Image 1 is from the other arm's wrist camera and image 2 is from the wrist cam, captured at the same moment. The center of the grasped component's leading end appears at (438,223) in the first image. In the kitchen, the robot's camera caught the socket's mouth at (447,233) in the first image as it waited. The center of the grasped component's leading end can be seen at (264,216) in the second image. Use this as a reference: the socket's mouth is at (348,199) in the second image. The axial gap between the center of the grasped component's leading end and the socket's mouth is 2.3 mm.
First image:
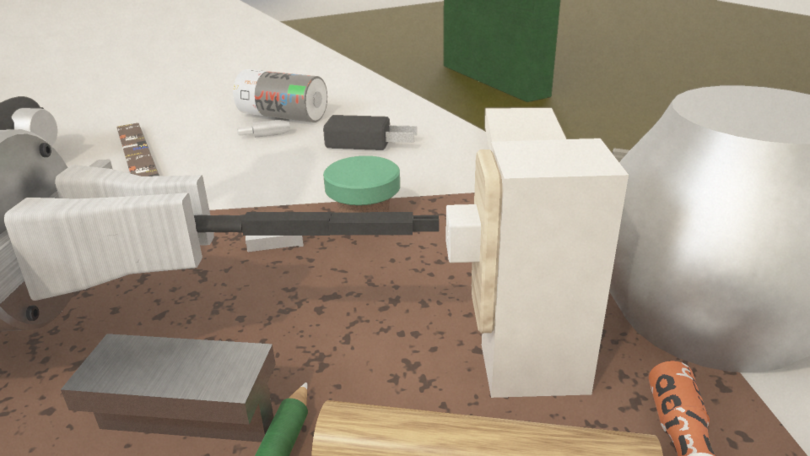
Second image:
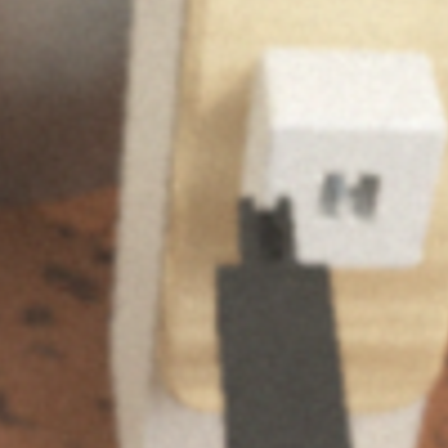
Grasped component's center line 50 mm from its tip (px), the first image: (287,223)
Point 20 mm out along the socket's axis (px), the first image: (384,235)
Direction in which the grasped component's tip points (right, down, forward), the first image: [1.00, 0.00, -0.04]
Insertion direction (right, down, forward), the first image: [1.00, -0.03, 0.00]
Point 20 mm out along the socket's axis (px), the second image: (383,367)
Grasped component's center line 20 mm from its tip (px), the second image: (281,387)
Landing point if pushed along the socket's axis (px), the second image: (260,198)
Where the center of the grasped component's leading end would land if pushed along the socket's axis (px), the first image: (446,223)

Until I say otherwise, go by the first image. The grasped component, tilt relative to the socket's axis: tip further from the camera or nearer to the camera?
Nearer

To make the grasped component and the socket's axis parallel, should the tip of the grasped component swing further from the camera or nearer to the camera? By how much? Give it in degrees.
Further, 2°

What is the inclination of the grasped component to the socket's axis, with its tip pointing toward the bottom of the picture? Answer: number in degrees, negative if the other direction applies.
2

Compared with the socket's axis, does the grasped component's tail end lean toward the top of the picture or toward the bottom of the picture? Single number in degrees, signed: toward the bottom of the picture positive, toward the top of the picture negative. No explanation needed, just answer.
-2

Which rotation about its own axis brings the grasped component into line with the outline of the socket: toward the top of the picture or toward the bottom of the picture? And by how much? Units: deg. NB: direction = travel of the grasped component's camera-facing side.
Down, 5°

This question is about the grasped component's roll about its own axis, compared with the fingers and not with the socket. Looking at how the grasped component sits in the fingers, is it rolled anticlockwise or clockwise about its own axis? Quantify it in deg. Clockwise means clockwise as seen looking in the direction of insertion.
0°

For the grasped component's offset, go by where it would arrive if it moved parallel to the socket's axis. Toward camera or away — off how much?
6.1 mm away from the camera.

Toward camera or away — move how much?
6.1 mm toward the camera.
